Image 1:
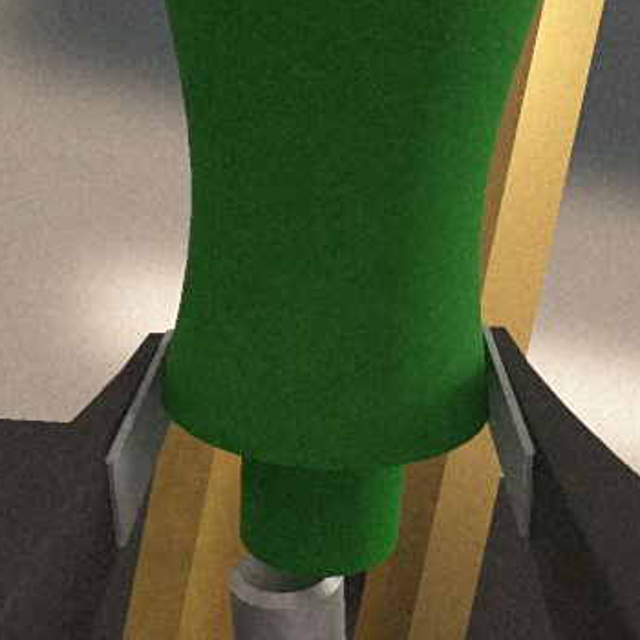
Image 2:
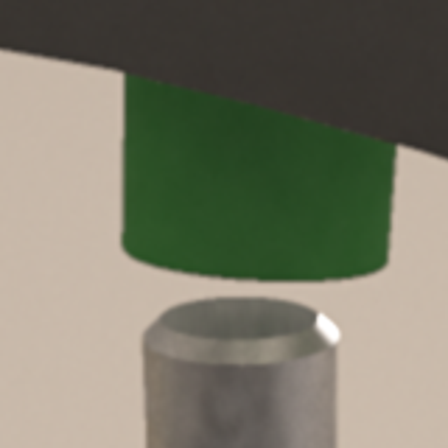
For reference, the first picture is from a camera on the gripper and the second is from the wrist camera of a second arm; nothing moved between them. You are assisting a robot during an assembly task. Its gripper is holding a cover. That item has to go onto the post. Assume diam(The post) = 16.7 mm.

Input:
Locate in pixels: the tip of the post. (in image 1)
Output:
(285, 565)
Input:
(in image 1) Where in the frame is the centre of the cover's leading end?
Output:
(319, 532)
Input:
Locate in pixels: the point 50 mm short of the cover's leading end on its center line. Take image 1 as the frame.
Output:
(338, 198)
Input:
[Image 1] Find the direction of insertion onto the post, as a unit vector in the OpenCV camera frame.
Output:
[0.01, 0.93, 0.37]
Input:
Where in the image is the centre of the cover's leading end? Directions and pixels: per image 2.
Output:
(255, 256)
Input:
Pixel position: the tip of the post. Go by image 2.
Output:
(239, 317)
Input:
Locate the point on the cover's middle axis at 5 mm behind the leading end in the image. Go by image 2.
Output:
(258, 197)
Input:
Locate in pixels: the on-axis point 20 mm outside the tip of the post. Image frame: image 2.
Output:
(235, 71)
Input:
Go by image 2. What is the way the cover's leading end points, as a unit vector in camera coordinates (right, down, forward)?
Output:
[-0.06, 0.93, 0.36]
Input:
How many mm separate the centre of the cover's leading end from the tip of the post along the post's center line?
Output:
4 mm
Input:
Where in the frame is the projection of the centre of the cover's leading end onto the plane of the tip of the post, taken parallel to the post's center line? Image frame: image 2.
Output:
(256, 300)
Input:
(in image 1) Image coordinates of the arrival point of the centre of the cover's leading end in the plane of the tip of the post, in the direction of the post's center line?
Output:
(319, 555)
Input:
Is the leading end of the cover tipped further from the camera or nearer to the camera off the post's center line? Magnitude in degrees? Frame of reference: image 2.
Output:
nearer, 3°
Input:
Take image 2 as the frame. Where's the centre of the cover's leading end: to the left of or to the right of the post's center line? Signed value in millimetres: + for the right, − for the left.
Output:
1
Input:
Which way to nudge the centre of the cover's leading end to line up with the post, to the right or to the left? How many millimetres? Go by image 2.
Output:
left, 1 mm
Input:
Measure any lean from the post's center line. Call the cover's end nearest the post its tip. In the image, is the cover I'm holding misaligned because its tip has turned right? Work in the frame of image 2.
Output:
No
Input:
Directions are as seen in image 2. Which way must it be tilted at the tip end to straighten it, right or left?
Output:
right
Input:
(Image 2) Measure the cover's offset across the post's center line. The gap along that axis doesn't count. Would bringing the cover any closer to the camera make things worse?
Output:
No
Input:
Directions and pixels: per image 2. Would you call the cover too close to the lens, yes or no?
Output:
No
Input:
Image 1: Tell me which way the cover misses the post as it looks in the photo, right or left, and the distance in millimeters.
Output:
Right, 5 millimeters
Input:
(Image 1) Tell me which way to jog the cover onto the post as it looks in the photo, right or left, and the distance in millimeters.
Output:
Left, 5 millimeters
